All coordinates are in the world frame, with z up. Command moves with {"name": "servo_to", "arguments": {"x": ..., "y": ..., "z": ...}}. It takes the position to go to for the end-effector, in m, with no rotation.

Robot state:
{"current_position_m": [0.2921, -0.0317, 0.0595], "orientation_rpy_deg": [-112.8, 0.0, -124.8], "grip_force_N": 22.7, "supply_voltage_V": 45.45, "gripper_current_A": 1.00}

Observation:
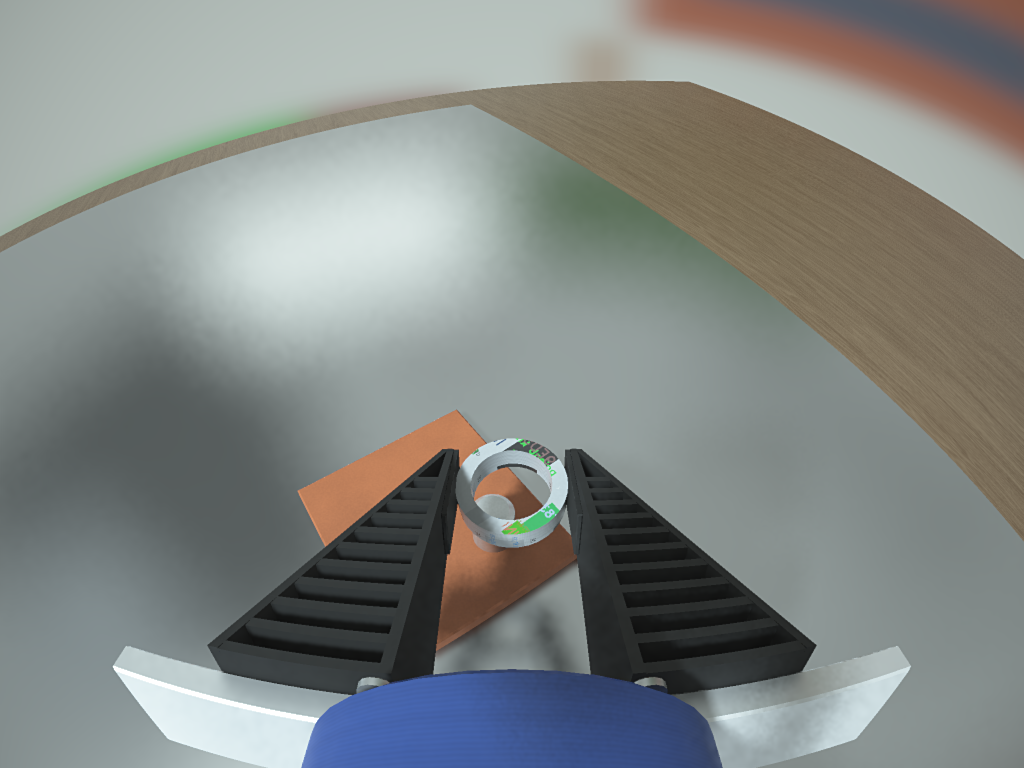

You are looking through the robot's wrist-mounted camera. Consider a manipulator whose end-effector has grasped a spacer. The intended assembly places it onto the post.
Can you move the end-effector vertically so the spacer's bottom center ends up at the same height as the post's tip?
{"name": "servo_to", "arguments": {"x": 0.2921, "y": -0.0317, "z": 0.0296}}
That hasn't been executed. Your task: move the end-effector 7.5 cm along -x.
{"name": "servo_to", "arguments": {"x": 0.2171, "y": -0.0317, "z": 0.0595}}
